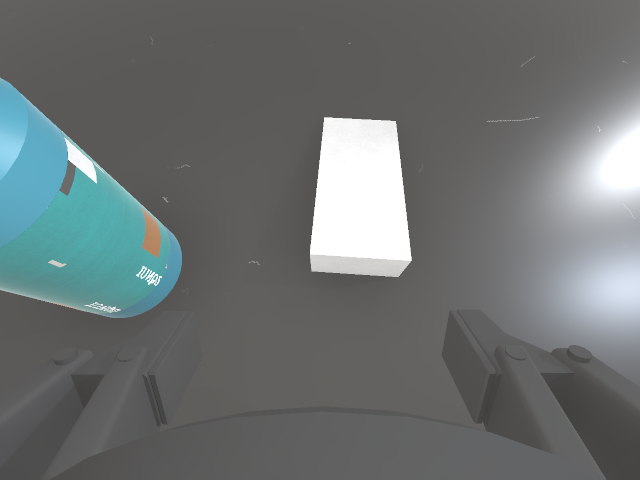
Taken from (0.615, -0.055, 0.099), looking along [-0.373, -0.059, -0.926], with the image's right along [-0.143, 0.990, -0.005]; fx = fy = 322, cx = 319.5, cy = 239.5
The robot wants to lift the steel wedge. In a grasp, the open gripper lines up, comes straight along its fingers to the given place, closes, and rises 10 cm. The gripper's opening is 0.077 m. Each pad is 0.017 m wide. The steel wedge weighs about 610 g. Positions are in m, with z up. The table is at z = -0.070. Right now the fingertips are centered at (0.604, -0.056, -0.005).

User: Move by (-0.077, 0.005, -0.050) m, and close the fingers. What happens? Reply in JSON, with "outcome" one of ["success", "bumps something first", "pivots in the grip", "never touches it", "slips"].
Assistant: {"outcome": "success"}
